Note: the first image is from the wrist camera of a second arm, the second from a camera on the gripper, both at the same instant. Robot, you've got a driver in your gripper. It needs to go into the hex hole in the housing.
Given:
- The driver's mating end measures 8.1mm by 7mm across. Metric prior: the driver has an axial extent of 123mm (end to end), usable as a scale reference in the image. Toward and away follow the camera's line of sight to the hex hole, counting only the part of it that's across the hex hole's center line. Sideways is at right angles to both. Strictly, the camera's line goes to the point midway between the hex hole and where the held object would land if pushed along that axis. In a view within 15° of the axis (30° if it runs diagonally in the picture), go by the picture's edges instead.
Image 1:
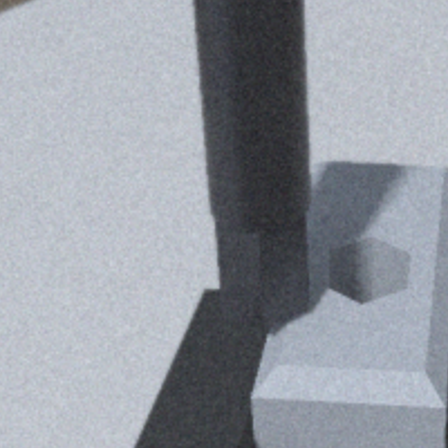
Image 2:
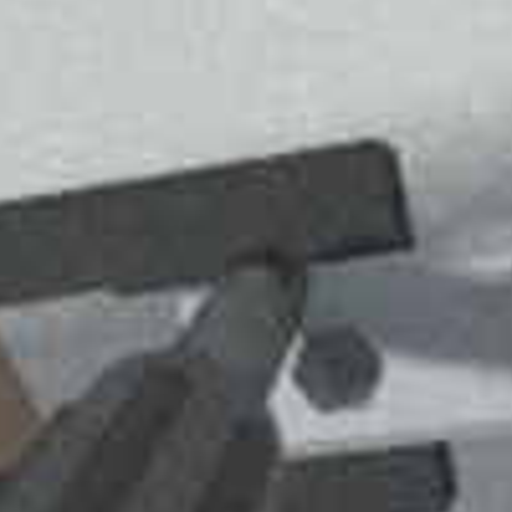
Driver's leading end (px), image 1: x=266, y=300
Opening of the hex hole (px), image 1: x=367, y=269
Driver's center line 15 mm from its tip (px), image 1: x=257, y=148
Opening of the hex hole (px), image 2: x=337, y=370
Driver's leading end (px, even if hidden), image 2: x=266, y=287
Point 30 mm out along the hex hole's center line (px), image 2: x=278, y=480
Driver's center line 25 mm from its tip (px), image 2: x=226, y=361
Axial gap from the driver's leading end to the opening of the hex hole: 0 mm
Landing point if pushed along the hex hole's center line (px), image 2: x=267, y=286
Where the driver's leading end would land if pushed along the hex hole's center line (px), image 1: x=266, y=302
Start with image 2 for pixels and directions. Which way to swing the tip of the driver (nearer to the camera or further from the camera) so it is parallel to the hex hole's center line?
Nearer
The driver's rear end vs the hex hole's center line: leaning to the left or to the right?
Right
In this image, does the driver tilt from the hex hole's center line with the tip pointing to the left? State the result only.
Yes
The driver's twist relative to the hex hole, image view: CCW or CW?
CCW
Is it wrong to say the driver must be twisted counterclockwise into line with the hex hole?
Yes
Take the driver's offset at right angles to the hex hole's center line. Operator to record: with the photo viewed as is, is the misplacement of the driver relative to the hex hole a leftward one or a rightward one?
Leftward
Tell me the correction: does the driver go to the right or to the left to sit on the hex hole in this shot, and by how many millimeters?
To the right, 9 millimeters
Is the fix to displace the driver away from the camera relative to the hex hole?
Yes
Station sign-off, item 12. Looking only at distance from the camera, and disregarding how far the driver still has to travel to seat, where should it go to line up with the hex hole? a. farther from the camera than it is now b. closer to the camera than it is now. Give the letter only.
a
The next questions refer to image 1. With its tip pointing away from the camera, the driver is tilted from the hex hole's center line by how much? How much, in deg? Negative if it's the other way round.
-3
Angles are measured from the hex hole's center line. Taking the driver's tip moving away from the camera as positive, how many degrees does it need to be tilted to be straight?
3°
